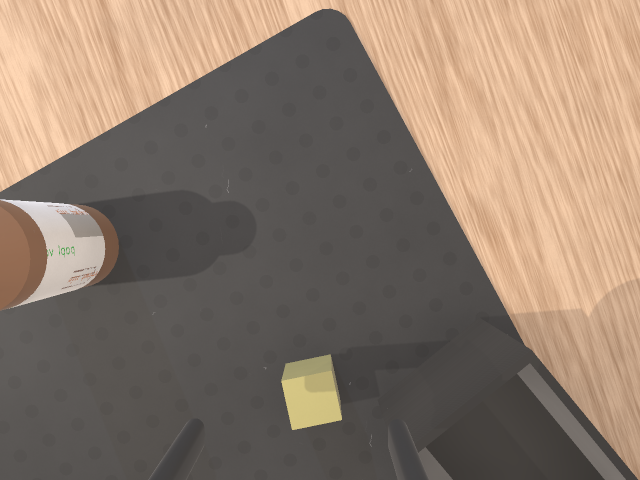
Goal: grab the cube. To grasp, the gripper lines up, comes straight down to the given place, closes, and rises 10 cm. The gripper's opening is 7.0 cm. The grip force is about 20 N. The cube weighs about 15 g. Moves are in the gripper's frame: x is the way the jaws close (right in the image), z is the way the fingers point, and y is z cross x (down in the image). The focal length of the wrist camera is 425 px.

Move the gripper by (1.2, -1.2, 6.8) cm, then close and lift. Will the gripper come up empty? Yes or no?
Yes

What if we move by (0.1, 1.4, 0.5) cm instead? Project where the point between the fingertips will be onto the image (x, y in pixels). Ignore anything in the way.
(300, 464)

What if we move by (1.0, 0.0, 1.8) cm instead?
(322, 413)
